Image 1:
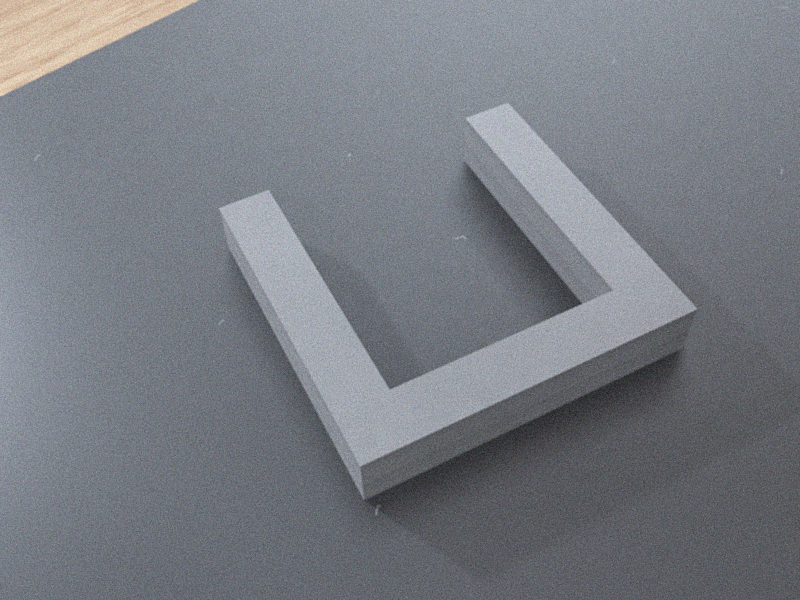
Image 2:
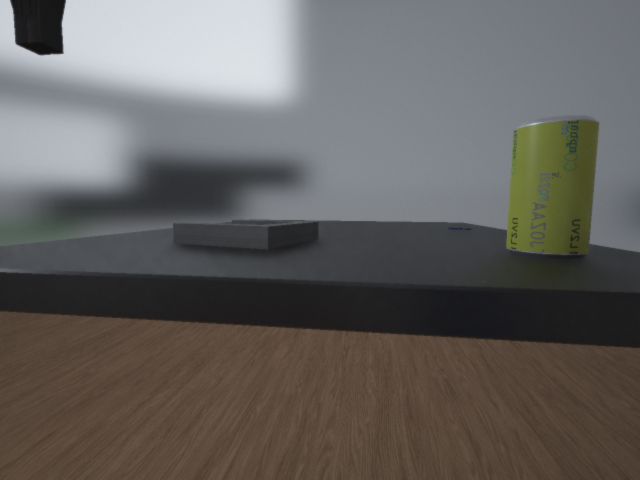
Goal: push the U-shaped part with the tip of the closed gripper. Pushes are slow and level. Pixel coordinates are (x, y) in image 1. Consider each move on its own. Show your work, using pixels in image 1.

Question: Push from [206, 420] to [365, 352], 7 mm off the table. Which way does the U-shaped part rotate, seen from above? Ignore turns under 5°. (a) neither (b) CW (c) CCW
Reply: Center of mass: [463, 301]
The line of the push goes through the center of mass.
That leaves almost no lever to turn it.
Answer: a

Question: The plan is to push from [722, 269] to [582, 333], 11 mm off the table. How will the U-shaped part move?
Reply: Center of mass: [463, 301]
Looking along the push, its line passes 32 mm left of the center of mass.
Pushing on the left turns it clockwise.
Answer: It slides, and turns clockwise by about 10° (seen from above).

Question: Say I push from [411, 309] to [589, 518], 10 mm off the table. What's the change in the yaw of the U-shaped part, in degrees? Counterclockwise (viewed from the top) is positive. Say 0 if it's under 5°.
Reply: Center of mass: [463, 301]
Looking along the push, its line passes 17 mm right of the center of mass.
Pushing on the right turns it counterclockwise.
Answer: 14

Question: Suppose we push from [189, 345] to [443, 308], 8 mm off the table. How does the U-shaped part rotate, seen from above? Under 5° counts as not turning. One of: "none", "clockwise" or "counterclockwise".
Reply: Center of mass: [463, 301]
Looking along the push, its line passes 1 mm left of the center of mass.
That leaves almost no lever to turn it.
Answer: none

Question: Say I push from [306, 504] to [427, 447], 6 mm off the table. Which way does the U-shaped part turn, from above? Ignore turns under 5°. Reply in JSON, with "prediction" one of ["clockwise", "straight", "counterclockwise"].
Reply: Center of mass: [463, 301]
Looking along the push, its line passes 45 mm right of the center of mass.
Pushing on the right turns it counterclockwise.
Answer: {"prediction": "counterclockwise"}

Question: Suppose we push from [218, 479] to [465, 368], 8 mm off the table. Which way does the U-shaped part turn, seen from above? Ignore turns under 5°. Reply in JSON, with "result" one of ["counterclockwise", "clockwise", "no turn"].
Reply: Center of mass: [463, 301]
Looking along the push, its line passes 24 mm right of the center of mass.
Pushing on the right turns it counterclockwise.
Answer: {"result": "counterclockwise"}
